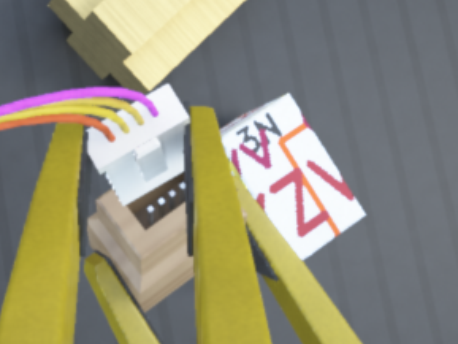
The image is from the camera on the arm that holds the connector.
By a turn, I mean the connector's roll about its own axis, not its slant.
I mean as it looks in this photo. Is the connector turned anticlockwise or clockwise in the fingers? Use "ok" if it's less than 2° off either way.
Anticlockwise
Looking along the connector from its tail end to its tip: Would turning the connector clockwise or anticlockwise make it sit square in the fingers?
Clockwise
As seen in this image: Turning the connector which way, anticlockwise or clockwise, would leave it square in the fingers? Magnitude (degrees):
29° clockwise
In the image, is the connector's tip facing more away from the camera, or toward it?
Away
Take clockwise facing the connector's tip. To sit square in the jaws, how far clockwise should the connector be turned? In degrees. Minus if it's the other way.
-29
